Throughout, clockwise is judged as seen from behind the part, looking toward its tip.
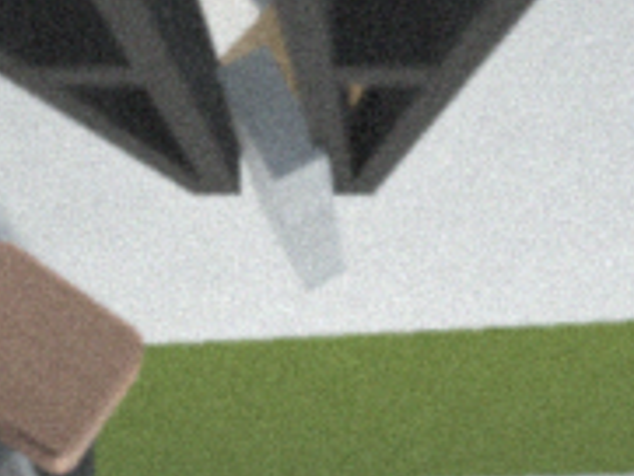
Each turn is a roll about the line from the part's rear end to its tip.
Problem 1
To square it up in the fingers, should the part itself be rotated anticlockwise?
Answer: No

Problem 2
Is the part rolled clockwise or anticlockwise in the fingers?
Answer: Anticlockwise
